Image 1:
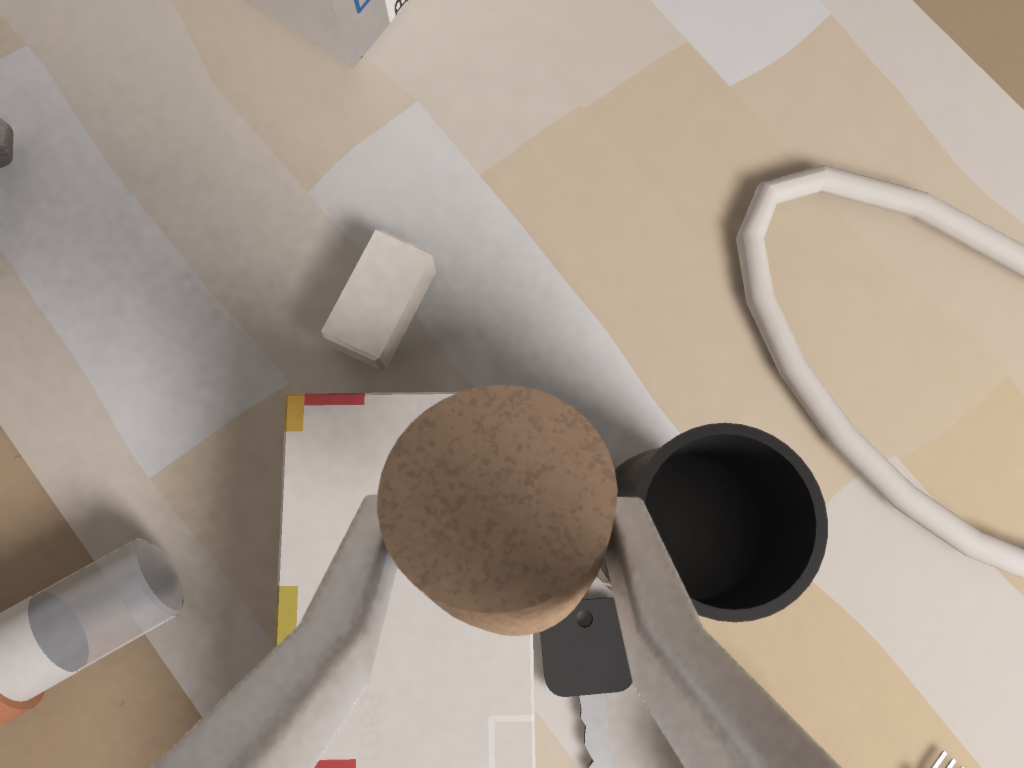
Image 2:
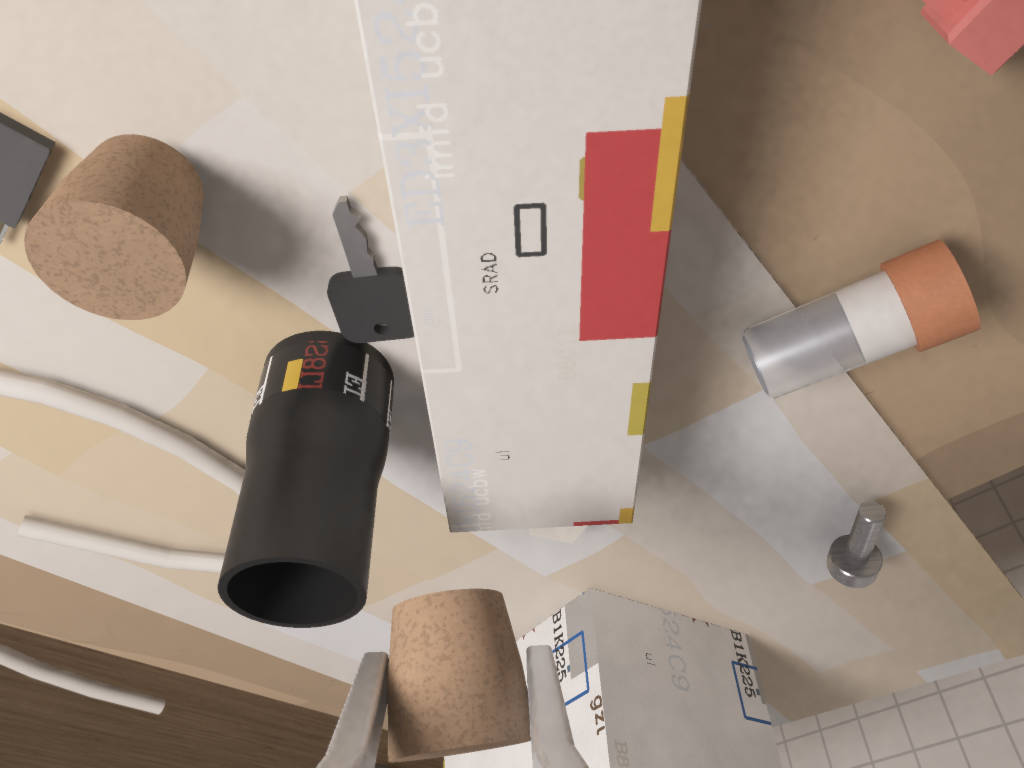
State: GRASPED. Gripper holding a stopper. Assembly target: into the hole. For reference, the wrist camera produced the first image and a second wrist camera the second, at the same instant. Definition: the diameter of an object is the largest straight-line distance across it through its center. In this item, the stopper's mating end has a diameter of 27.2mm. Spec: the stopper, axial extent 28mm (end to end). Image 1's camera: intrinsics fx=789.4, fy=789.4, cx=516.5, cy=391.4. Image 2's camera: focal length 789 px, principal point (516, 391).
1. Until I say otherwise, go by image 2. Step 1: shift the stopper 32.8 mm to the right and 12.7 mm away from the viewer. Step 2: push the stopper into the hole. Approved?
Not yet. That move goes the wrong way. Tilt the stopper's tail end 9° to the left and 15° toward the viewer, pivoting on its leading end. Shift the stopper 32.8 mm to the left and 12.7 mm away from the viewer. Then guide it straight in.
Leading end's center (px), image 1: (516, 557)
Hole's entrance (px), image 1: (730, 520)
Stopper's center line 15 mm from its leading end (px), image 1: (506, 526)
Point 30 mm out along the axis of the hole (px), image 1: (797, 509)
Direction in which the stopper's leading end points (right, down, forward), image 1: [0.08, 0.46, 0.88]
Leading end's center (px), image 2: (448, 603)
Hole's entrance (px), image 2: (293, 594)
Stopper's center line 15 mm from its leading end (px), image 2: (456, 678)
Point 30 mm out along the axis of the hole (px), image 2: (269, 735)
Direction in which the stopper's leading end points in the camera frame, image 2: [-0.14, -0.89, 0.44]
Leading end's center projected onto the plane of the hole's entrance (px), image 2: (448, 574)
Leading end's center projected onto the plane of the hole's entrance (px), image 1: (515, 557)
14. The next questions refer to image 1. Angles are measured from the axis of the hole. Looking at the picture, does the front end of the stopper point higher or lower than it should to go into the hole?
lower
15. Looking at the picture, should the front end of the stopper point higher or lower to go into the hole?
higher
